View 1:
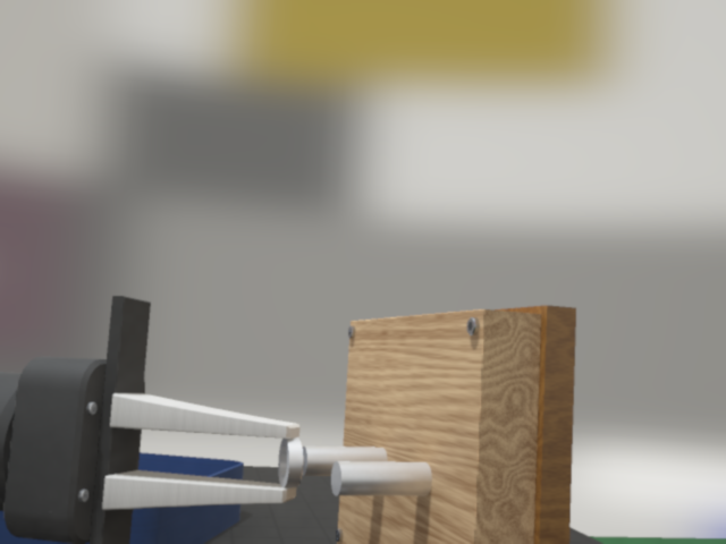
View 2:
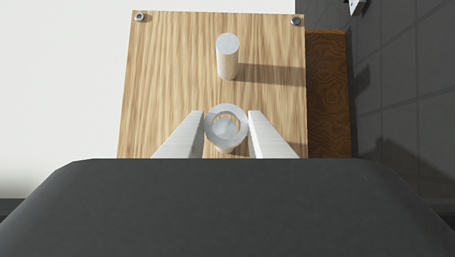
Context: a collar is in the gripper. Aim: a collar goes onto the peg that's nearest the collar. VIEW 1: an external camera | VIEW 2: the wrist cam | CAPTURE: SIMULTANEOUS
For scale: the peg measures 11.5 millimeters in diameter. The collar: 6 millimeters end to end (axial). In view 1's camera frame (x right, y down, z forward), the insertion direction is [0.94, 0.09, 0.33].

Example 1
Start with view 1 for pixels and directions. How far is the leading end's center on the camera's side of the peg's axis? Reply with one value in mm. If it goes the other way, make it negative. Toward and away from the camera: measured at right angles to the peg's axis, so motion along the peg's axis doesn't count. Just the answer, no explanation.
0
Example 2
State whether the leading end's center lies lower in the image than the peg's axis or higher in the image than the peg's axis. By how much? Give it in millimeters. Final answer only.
Lower, 1 mm
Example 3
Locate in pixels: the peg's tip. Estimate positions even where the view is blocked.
(303, 460)
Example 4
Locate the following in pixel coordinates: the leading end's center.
(297, 462)
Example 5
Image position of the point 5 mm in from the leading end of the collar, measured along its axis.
(284, 462)
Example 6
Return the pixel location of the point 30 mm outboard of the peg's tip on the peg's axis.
(228, 459)
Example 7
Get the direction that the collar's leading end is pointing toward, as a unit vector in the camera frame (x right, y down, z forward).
[0.95, 0.08, 0.31]
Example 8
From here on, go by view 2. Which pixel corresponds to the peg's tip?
(224, 129)
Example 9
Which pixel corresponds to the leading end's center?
(226, 127)
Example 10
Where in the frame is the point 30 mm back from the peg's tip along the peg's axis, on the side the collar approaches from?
(224, 111)
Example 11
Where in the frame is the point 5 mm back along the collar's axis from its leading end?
(226, 125)
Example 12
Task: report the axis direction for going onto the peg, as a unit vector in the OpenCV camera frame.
[0.00, 0.23, 0.97]
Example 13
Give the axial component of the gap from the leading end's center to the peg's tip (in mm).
3 mm
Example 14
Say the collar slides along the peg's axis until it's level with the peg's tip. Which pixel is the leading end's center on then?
(226, 128)
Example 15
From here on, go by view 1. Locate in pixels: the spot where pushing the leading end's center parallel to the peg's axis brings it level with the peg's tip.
(303, 462)
